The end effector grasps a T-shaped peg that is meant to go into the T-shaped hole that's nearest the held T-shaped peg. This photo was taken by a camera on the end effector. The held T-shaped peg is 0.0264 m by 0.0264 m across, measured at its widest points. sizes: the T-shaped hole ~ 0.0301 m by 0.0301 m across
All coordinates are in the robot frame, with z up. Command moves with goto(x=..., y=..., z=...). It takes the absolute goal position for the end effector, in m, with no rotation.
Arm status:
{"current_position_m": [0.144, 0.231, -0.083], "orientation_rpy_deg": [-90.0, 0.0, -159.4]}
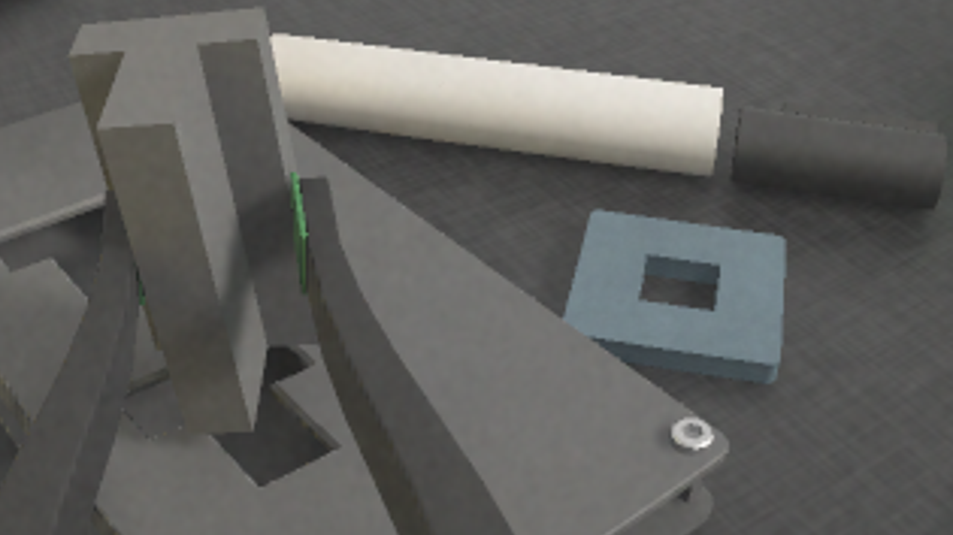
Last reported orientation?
[-90.0, 0.0, -159.4]
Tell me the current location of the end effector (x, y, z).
[0.144, 0.231, -0.083]
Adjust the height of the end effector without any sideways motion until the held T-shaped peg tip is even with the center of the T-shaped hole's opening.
goto(x=0.144, y=0.231, z=-0.090)
